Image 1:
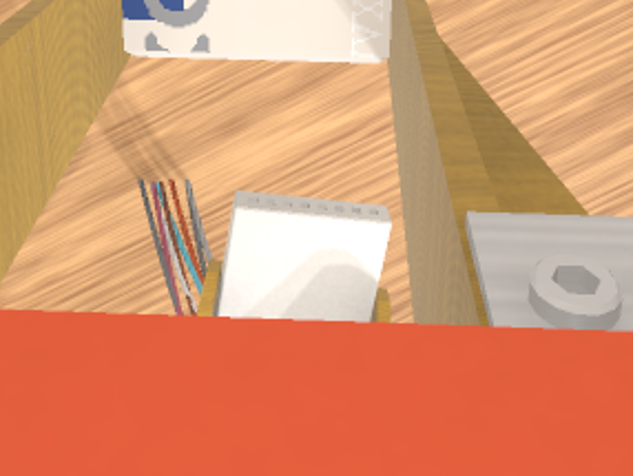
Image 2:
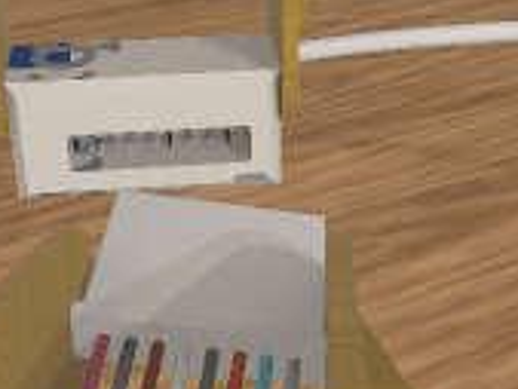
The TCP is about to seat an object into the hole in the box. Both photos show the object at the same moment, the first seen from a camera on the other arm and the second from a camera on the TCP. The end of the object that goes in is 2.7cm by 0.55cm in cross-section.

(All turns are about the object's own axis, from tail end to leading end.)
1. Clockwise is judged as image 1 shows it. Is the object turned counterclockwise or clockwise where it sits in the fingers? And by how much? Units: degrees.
7° counterclockwise
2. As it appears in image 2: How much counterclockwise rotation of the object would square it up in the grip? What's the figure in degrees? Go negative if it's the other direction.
7
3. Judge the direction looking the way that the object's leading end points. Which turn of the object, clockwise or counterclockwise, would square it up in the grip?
counterclockwise
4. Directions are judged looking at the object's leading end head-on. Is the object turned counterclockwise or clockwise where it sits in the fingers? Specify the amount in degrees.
7° counterclockwise
